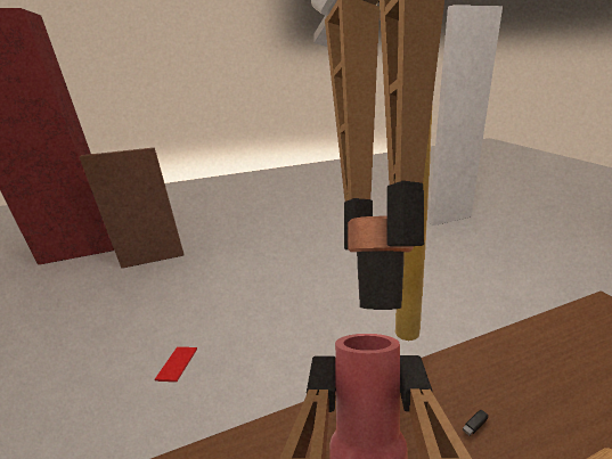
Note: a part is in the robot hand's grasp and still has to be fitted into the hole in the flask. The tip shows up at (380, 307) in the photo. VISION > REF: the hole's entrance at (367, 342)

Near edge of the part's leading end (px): (381, 309)
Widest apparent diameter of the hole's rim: 48 px
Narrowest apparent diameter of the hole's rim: 15 px
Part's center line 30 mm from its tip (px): (380, 231)
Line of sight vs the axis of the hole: 72.6°
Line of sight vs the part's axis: 83.3°
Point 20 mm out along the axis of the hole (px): (366, 291)
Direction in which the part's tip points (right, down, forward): [0.00, 1.00, -0.05]
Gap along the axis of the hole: 13.5 mm
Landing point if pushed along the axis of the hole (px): (380, 340)
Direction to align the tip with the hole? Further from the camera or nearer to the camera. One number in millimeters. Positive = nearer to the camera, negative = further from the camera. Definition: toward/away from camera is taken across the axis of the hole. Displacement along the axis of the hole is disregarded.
+2.4
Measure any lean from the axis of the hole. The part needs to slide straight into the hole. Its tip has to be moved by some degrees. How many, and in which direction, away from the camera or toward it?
5.3 degrees, away from the camera.
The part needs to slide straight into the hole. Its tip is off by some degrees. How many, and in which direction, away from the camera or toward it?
5.3 degrees, toward the camera.
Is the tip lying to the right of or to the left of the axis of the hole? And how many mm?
Right, 5.3 mm
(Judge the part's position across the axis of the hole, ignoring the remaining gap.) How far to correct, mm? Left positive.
5.3 mm
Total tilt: 5.3°
